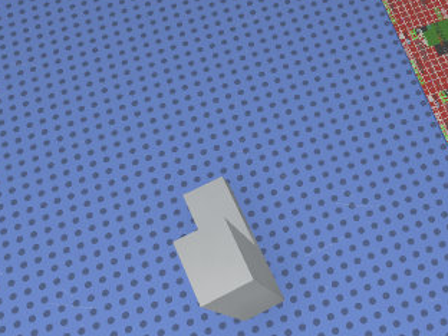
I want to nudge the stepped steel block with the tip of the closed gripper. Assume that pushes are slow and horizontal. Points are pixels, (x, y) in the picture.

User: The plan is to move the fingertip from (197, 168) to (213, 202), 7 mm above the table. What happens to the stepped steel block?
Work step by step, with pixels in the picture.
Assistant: In the picture, it goes mostly down.
The center of mass is at (232, 262). Projected to the push's height, it's at (243, 269).
The push's line passes through the center of mass.
Pushing down, through the center of mass, slides it with almost no turn.
Answer: It slides along with almost no turn.
